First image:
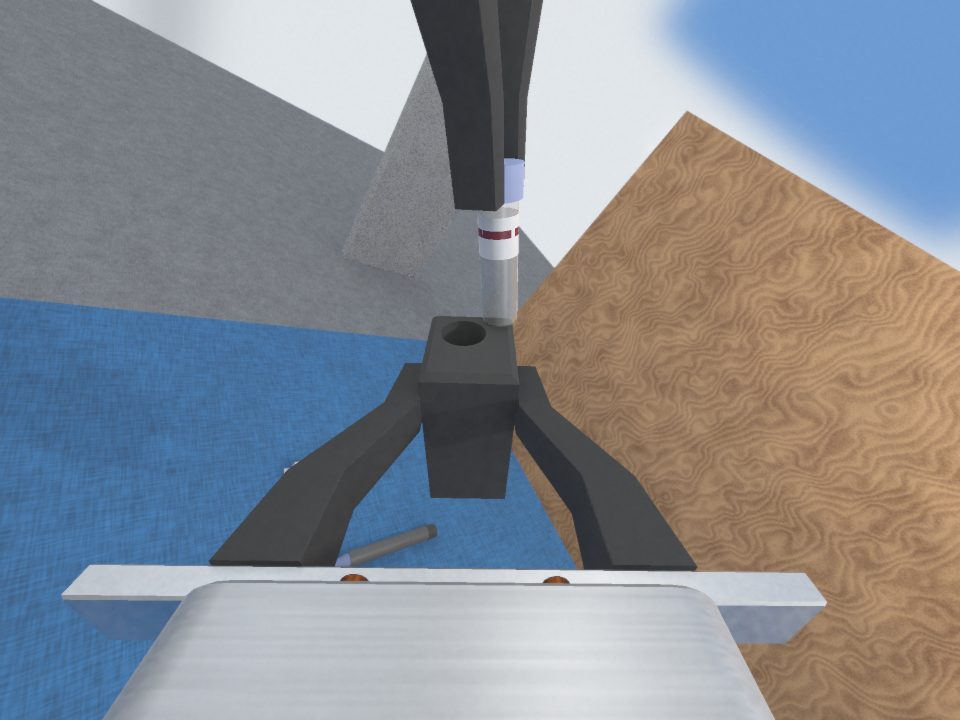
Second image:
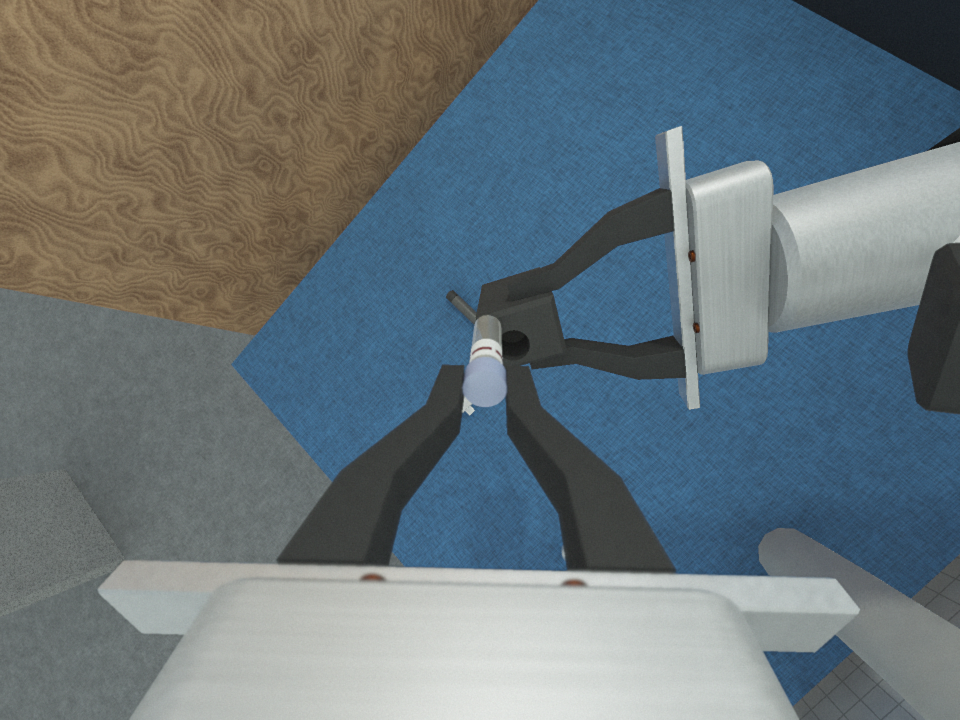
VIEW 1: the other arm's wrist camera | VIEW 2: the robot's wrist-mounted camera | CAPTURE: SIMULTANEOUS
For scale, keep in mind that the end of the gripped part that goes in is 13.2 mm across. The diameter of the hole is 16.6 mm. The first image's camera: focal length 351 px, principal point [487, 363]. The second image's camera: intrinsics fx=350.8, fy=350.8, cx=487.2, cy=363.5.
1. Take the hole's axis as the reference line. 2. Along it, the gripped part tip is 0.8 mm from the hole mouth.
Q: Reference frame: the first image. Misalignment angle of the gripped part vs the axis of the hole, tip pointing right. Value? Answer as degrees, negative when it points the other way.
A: 4
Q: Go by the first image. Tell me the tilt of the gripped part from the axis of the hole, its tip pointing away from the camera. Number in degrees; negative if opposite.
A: -1
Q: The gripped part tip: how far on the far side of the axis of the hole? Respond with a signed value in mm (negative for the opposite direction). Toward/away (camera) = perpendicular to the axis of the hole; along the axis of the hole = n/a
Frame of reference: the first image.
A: 9.4
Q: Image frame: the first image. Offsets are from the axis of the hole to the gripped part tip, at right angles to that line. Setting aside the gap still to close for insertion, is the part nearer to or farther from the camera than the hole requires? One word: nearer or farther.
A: farther
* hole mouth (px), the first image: [463, 332]
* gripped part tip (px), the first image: [499, 319]
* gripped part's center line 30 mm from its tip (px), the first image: [498, 240]
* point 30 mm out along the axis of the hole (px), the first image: [463, 252]
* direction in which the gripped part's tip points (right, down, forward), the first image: [0.04, 0.79, 0.61]
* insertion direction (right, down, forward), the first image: [-0.04, 0.79, 0.62]
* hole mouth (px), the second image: [513, 345]
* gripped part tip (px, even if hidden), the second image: [487, 326]
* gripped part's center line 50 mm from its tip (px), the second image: [484, 384]
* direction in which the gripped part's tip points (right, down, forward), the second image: [0.02, -0.51, 0.86]
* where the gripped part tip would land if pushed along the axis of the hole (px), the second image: [487, 326]
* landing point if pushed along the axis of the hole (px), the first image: [499, 320]
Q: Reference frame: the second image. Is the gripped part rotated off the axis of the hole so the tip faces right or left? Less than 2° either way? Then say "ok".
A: ok
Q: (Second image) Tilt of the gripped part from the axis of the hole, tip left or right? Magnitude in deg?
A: left, 1°
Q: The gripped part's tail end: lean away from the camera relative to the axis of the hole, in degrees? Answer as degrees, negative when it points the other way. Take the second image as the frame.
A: 4
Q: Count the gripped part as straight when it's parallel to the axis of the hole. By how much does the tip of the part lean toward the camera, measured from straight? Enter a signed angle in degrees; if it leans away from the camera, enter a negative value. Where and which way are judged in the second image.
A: 4°
